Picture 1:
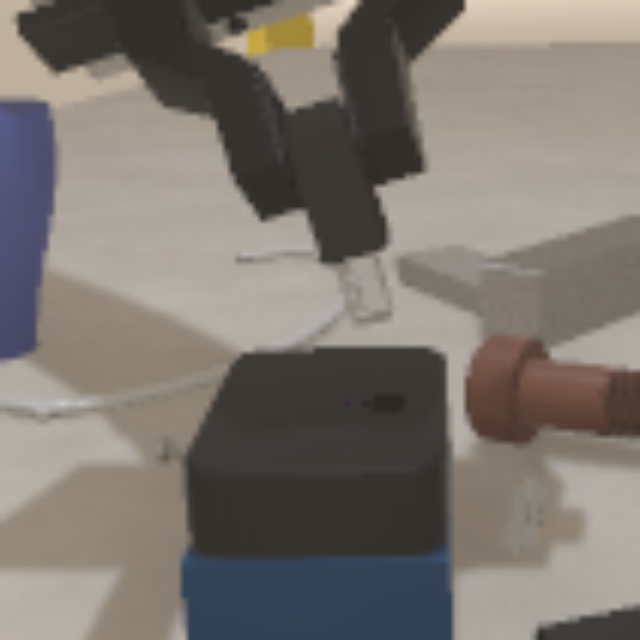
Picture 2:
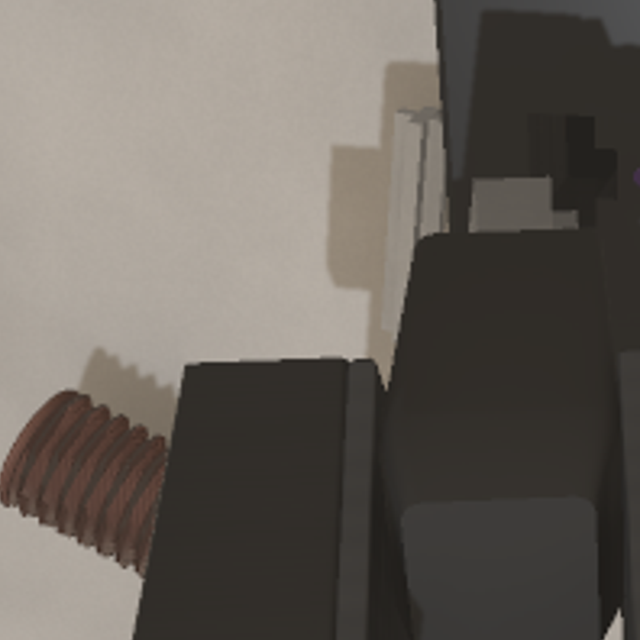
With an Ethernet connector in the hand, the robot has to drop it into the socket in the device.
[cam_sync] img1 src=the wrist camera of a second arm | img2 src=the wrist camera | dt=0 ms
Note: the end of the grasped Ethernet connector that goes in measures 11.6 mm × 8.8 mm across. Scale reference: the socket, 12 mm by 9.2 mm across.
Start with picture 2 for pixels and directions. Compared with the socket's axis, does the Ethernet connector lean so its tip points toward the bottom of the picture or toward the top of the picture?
Up

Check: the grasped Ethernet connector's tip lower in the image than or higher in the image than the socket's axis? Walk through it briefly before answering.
Tip at [515, 237], socket at [562, 171]
Gap along the axis ≈ 20.4 mm
Pushed straight in, it lands at [572, 164]
Its miss has a component of 8.1 px toward the top of the picture
Scale that way ≈ 9.29 px/mm
Offset = 8.1 / 9.29 = 0.9 mm
=> Higher

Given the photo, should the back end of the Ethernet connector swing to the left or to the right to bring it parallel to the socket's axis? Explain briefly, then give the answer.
Tip at [515, 237]
30 mm back along its center line: [509, 420]
If it were straight, that would be at [392, 397]
The difference has a component of 111.4 px to the right
At about 13.84 px/mm, that's 111.4 / 13.84 = 8.0 mm
Its back end leans asin(8.0 / 30) = 15° that way, so its tip points to the left
=> Left

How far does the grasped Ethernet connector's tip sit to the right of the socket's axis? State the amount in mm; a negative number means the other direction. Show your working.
Tip at [515, 237], socket at [562, 171]
Gap along the axis ≈ 20.4 mm
Pushed straight in, it lands at [572, 164]
Its miss has a component of 10.5 px to the right
Scale that way ≈ 9.53 px/mm
Offset = 10.5 / 9.53 = 1.1 mm
=> 1.1

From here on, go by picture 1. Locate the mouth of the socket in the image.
[387, 403]

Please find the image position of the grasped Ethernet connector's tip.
[379, 317]

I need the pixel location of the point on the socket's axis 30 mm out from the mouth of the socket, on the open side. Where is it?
[382, 273]

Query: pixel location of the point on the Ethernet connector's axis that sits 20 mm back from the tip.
[351, 230]

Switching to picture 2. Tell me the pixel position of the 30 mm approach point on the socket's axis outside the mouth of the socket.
[470, 289]

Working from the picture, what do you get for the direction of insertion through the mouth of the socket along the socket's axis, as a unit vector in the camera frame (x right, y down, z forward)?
[0.23, -0.39, 0.89]

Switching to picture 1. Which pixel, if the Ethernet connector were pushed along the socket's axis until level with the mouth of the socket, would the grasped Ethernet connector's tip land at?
[382, 404]

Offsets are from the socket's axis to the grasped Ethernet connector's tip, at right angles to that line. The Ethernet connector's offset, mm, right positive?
-1.2 mm

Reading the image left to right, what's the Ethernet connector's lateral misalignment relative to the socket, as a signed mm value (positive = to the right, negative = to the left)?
-1.2 mm
